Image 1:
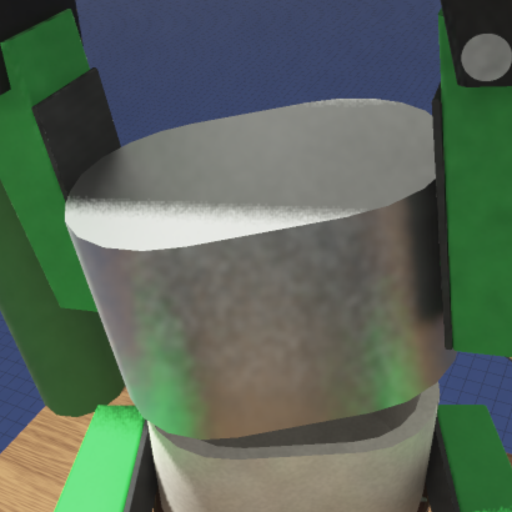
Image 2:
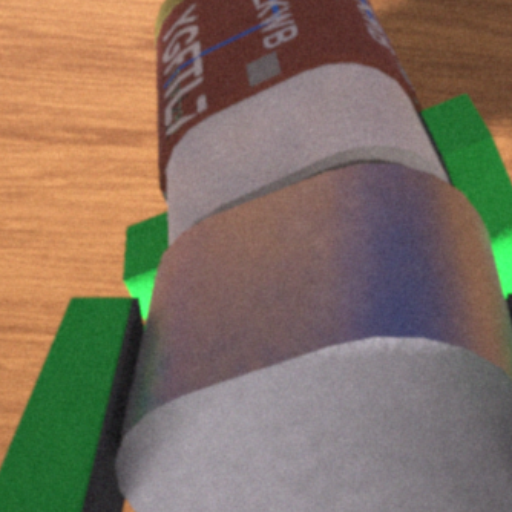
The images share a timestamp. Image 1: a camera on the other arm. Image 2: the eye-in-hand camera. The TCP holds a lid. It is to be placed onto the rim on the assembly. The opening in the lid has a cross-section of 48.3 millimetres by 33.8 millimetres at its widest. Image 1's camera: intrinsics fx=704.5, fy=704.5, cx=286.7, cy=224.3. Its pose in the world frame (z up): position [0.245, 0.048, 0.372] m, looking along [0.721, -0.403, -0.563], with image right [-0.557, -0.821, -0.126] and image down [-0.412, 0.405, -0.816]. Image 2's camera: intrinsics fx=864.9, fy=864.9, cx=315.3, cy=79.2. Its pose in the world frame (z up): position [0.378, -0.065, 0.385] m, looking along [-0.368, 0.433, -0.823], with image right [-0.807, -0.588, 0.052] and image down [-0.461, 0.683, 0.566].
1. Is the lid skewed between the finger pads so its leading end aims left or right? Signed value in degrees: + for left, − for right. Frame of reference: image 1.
0
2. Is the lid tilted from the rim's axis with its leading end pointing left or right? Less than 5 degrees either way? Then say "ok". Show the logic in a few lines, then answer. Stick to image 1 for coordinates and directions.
Leading end at [291, 339]
30 mm back along its center line: [257, 167]
If it were straight, that would be at [292, 170]
The difference has a component of 34.8 px left
At about 7.55 px/mm, that's 34.8 / 7.55 = 4.6 mm
Its rear end leans asin(4.6 / 30) = 9° that way, so its leading end points right
So: right
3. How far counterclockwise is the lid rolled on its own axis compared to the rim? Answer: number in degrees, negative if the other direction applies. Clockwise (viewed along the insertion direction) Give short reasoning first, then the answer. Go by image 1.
Across its leading end, its midline runs from [129, 369] to [452, 309]
Matched to the rim, that would run from [130, 365] to [454, 312]
So it's rolled about 2° counterclockwise
So: 2
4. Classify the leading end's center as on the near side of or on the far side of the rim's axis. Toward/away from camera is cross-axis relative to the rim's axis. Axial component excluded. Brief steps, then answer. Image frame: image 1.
Image 1: leading end at [291, 339], rim at [291, 373]
Image 2: leading end at [322, 279], rim at [316, 250]
Let g be the gap along the axis, d the offset away from image 1's camera, and s the offset to the right in image 1
s ≈ -0.1 mm
In image 1 it looks 5.2 mm out along the axis: 0.7 g + 0.72 d = 5.2
In image 2 it looks 4.3 mm out along the axis: 0.69 g - 0.72 d - 0.12 s = 4.3
Solving: g = 6.8 mm, d = 0.6 mm
So: far side
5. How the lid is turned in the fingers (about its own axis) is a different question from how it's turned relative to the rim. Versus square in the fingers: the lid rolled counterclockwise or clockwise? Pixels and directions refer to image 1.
counterclockwise
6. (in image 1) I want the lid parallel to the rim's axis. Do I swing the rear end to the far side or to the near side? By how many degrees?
near side, 3 degrees
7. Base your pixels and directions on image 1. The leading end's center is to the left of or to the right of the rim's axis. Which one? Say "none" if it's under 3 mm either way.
none
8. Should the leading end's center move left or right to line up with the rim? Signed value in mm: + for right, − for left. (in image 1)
0.1
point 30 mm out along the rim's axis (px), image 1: [292, 216]
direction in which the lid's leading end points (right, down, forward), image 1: [0.15, 0.85, 0.51]
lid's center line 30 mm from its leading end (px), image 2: [325, 459]
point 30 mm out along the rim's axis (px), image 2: [355, 411]
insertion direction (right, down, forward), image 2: [-0.16, -0.51, 0.84]
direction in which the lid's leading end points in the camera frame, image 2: [0.00, -0.52, 0.85]
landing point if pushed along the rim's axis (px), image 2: [315, 248]
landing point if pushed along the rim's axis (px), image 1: [291, 370]
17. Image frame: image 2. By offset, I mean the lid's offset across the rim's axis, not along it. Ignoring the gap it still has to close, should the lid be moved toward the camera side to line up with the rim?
No
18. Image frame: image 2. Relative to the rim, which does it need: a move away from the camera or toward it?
away
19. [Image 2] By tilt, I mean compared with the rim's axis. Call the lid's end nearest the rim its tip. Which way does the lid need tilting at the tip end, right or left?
Left
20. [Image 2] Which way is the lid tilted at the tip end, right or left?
Right
